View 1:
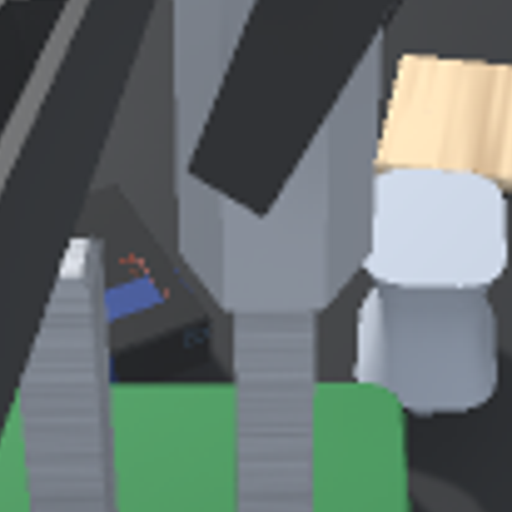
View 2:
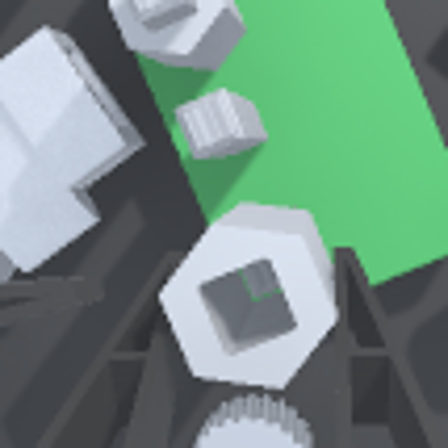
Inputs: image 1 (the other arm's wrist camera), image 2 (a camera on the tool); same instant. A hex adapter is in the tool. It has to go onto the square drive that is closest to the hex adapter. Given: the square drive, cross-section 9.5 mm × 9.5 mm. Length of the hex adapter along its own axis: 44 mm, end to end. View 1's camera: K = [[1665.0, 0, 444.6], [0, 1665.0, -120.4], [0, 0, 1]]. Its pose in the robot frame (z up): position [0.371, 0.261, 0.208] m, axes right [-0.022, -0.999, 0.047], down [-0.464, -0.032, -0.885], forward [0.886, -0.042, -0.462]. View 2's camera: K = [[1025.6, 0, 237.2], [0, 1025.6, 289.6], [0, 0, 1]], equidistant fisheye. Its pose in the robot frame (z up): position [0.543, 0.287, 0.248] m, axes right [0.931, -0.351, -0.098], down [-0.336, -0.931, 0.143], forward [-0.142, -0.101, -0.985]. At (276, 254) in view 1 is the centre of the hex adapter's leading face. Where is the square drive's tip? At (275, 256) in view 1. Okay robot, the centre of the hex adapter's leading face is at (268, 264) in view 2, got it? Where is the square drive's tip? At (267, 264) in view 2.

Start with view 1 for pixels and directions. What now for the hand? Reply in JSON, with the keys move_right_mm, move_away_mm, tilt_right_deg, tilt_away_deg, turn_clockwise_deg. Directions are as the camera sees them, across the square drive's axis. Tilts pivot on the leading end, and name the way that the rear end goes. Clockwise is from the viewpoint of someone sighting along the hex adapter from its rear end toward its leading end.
{"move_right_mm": -0.1, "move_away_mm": -0.1, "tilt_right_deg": 0, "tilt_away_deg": 0, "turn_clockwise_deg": 0}
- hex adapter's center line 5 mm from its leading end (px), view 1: (276, 220)
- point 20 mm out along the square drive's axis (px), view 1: (275, 117)
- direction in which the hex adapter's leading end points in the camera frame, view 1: [-0.05, 0.89, 0.46]
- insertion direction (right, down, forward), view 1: [-0.05, 0.89, 0.46]
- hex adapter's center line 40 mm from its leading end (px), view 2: (250, 301)
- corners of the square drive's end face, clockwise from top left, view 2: (237, 251), (280, 233), (298, 276), (255, 294)
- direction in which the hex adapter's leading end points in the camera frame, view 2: [0.09, -0.15, 0.99]
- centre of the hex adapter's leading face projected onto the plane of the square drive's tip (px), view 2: (268, 264)
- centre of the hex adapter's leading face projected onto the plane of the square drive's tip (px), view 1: (276, 255)
